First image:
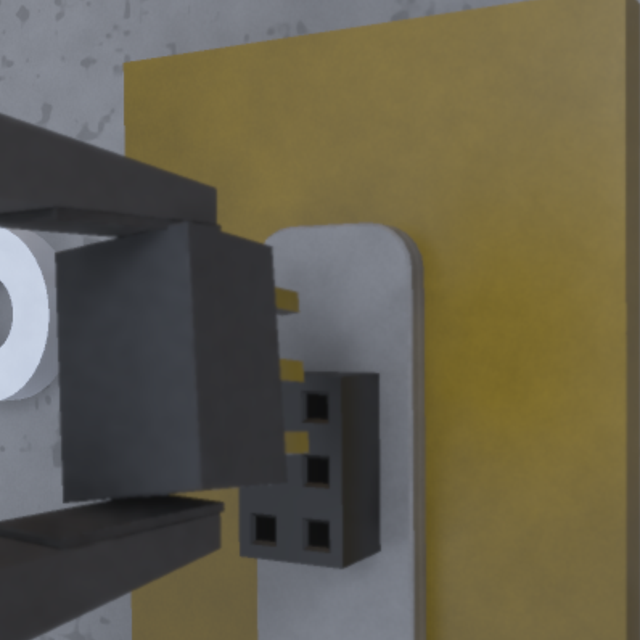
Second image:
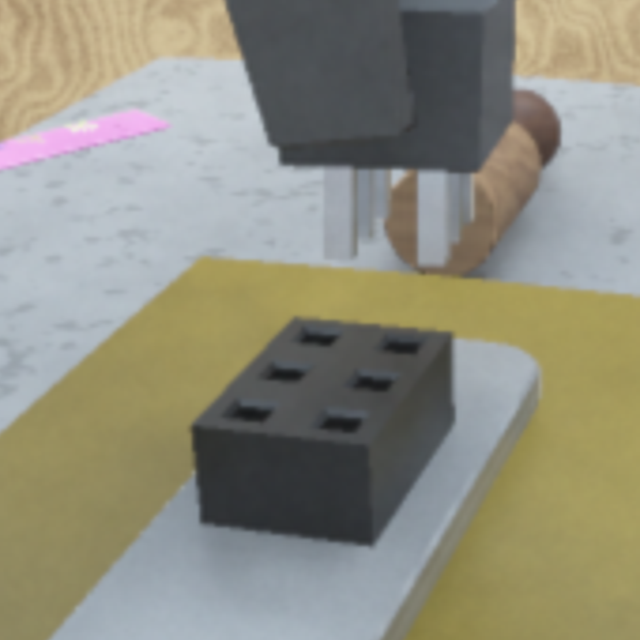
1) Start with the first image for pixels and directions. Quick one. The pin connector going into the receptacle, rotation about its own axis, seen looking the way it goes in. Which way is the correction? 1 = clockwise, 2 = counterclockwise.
1
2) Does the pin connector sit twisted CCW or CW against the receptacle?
It sits twisted 8° CCW.
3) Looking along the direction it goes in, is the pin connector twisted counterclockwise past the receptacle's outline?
Yes.
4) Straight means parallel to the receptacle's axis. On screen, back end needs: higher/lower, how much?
Lower, 6°
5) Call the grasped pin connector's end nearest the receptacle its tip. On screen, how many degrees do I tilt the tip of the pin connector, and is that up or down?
6°, up
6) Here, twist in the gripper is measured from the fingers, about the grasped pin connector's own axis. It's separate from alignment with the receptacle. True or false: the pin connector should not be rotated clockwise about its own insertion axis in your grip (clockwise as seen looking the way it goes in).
False
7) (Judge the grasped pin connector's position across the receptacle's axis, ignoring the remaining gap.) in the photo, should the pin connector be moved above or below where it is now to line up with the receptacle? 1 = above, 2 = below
2
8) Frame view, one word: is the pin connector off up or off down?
up
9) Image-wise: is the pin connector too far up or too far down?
Too far up
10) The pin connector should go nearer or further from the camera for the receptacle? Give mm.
Further, 8.0 mm.
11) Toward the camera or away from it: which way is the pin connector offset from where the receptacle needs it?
Toward
